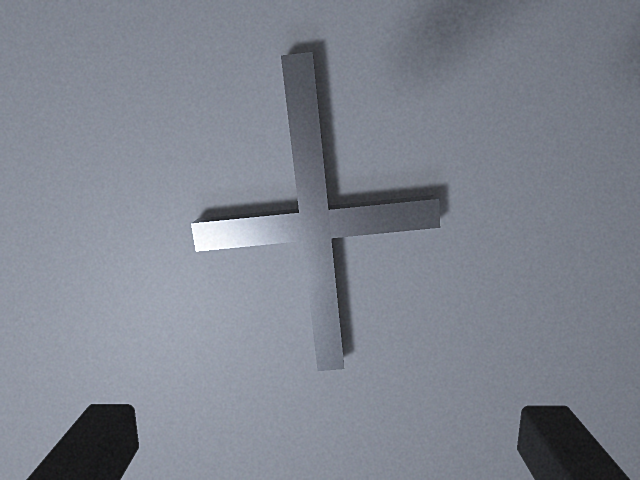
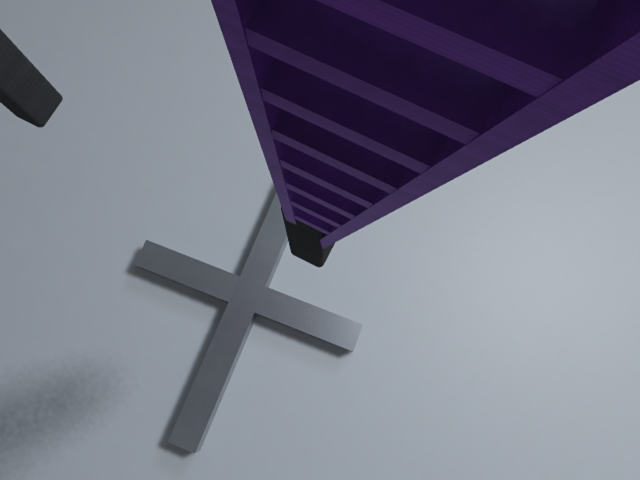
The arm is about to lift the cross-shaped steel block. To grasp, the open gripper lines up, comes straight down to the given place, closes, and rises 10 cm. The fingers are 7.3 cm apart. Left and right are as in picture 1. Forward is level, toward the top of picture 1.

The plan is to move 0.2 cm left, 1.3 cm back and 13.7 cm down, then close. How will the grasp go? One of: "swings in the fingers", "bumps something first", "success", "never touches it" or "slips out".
never touches it

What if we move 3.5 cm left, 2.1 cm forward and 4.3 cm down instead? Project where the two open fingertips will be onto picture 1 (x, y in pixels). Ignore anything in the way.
(66, 259) and (332, 259)

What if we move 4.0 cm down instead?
(195, 334) and (458, 334)
